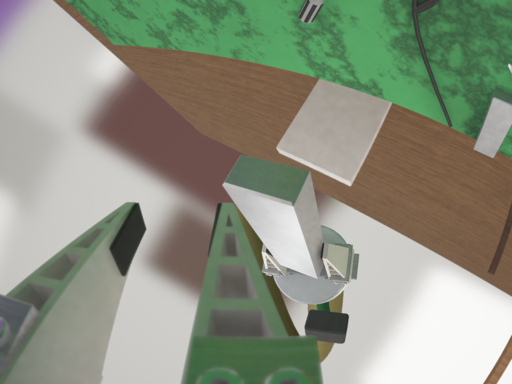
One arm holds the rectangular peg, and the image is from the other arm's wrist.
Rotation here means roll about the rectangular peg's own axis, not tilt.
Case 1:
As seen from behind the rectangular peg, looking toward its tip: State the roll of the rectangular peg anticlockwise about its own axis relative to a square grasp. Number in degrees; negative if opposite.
14
